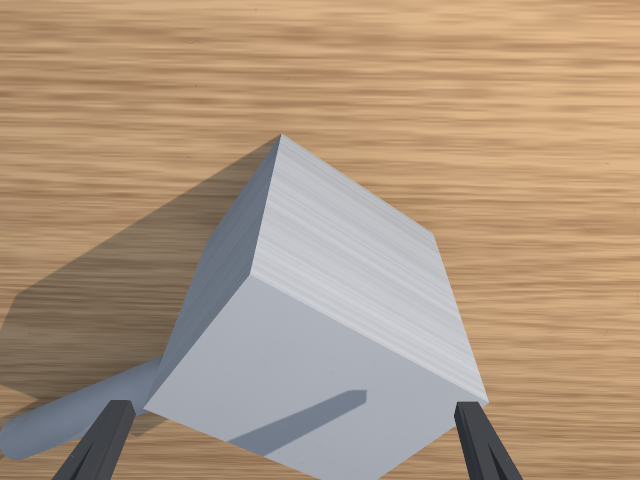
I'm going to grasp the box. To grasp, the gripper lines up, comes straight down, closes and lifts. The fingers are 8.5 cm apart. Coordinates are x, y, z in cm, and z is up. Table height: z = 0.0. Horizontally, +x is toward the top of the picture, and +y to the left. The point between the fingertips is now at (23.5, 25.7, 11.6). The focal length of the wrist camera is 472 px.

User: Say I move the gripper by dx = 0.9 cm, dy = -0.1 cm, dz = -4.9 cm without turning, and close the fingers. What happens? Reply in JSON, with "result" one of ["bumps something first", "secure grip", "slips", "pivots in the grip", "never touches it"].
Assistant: {"result": "slips"}

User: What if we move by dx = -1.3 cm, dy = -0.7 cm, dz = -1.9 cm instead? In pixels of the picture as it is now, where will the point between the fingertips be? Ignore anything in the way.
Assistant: (319, 381)

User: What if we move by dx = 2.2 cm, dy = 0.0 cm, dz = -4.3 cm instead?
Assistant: (299, 246)

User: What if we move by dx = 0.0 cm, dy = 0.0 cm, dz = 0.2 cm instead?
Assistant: (292, 415)
